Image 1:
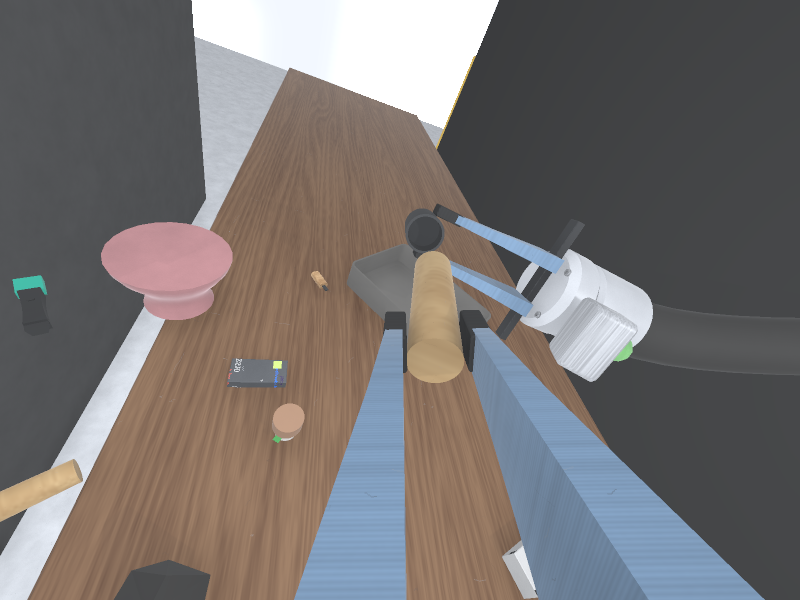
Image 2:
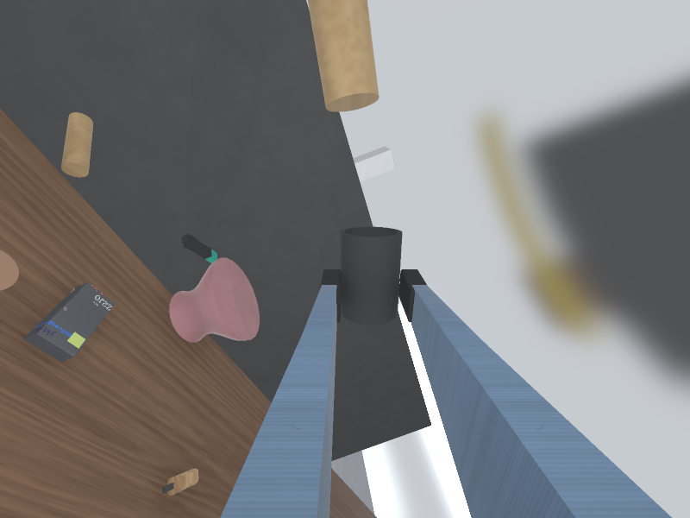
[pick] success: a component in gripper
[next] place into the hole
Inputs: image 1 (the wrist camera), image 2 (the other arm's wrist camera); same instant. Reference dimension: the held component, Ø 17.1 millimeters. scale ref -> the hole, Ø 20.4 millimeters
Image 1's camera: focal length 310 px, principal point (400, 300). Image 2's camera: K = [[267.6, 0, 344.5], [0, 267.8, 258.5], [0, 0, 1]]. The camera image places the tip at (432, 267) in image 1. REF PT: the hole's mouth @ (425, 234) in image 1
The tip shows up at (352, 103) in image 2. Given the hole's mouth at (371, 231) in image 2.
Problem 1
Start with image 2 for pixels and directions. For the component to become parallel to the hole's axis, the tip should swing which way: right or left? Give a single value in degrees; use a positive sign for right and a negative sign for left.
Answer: -10

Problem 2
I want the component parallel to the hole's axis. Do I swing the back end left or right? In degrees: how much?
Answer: Right, 10°

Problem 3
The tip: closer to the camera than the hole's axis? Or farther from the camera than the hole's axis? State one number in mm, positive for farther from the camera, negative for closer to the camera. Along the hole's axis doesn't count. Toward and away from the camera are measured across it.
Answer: -5.0

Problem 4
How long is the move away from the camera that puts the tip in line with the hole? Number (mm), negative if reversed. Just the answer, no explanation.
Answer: 5.0
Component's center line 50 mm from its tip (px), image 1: (434, 329)
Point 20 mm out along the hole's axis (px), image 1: (427, 240)
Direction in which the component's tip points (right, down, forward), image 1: [0.08, -0.50, 0.86]
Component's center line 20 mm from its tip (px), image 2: (341, 29)
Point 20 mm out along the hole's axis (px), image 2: (372, 176)
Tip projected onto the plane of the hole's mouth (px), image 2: (351, 233)
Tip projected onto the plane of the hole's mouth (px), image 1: (426, 248)
